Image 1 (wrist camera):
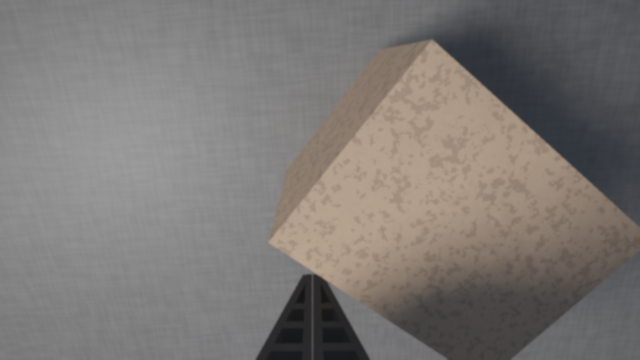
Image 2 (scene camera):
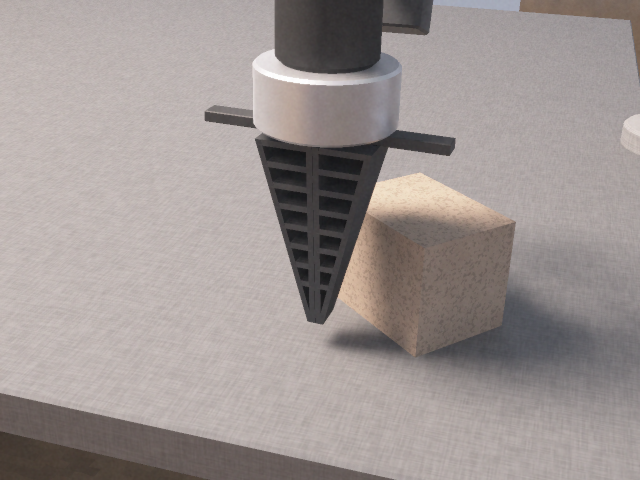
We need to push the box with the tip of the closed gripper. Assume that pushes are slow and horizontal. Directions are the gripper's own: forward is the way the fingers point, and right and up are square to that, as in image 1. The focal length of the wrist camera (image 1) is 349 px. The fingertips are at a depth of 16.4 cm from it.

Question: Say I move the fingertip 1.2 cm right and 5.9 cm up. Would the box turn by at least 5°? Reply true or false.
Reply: true
